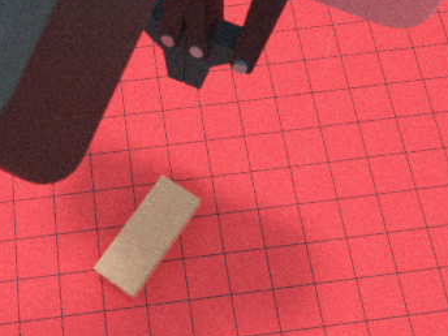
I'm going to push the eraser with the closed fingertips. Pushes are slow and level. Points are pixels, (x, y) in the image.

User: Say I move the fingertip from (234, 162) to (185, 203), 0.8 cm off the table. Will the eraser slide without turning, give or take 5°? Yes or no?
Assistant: Yes
